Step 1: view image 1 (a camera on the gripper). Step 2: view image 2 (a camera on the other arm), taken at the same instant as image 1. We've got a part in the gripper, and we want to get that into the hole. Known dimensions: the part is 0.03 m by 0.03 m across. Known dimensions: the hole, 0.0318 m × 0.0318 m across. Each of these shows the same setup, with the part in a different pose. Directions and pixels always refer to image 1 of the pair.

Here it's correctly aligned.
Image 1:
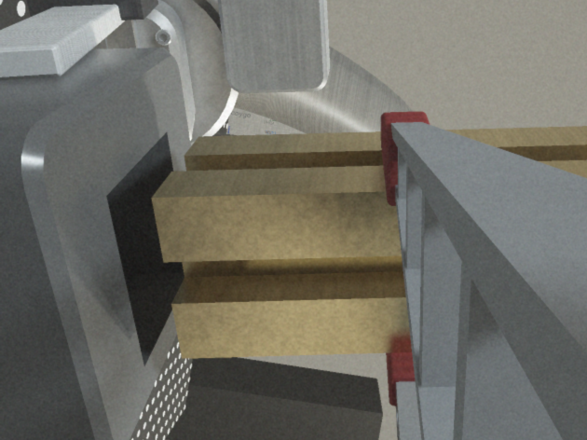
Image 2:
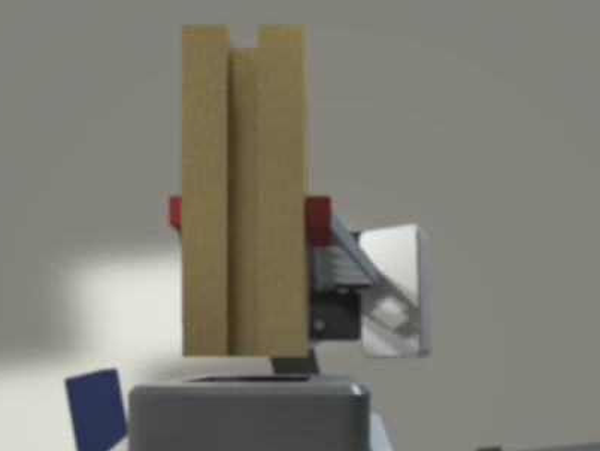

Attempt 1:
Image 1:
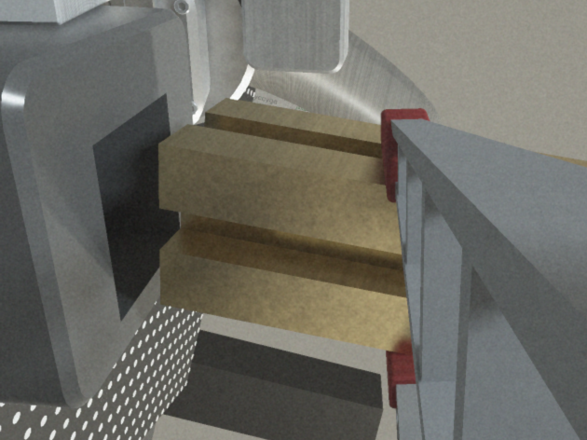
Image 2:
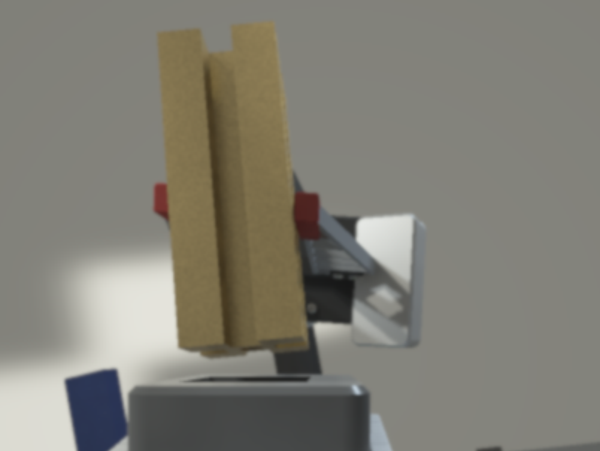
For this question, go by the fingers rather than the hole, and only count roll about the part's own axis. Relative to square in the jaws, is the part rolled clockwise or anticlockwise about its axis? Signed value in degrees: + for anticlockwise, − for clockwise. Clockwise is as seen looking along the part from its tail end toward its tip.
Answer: -1

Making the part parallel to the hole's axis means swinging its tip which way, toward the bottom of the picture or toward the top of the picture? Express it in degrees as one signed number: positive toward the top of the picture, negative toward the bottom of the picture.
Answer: -7

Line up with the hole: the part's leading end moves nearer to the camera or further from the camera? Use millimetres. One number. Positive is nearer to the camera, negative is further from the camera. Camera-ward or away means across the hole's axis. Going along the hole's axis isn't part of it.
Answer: 2.8
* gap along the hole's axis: 8.3 mm

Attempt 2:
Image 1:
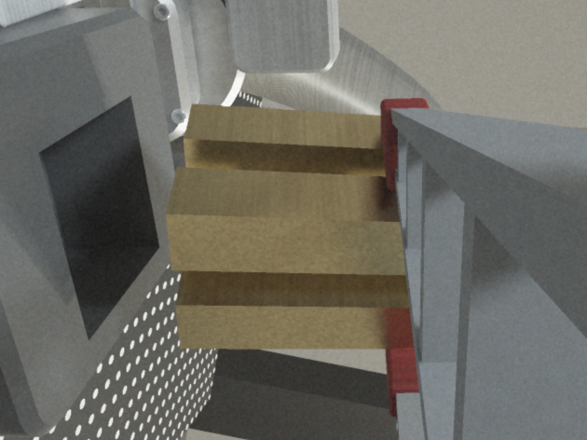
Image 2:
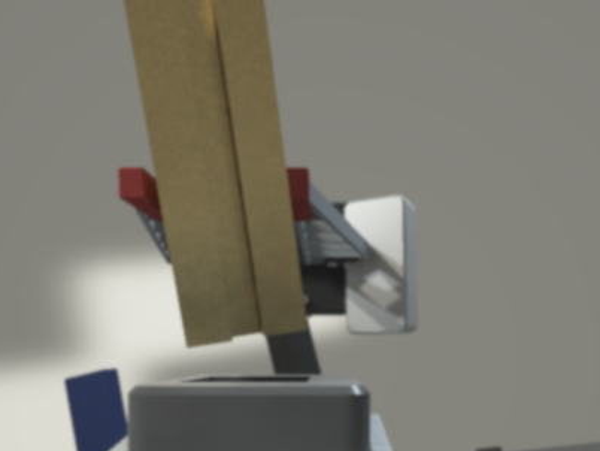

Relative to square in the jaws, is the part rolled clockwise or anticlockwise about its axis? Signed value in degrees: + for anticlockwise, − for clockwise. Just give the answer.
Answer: 16

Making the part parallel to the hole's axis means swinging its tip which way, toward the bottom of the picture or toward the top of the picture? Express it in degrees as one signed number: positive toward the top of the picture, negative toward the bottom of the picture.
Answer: -2

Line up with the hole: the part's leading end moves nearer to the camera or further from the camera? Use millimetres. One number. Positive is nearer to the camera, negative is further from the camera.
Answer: 1.0
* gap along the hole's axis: 12.8 mm

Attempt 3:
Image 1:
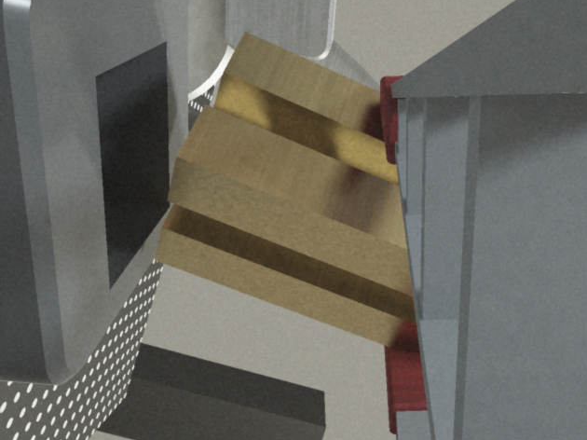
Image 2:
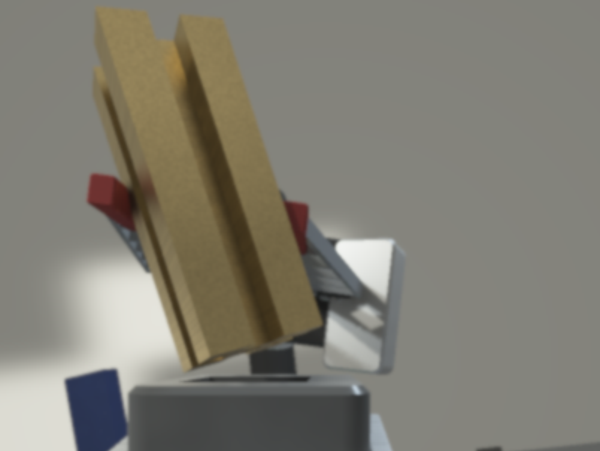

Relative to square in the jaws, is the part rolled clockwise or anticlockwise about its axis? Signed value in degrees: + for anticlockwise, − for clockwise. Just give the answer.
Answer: 28

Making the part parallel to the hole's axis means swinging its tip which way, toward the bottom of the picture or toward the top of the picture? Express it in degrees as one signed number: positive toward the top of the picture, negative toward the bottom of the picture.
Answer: -17

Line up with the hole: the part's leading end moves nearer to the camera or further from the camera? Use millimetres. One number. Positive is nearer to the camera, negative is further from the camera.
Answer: 5.4
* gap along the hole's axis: 8.0 mm
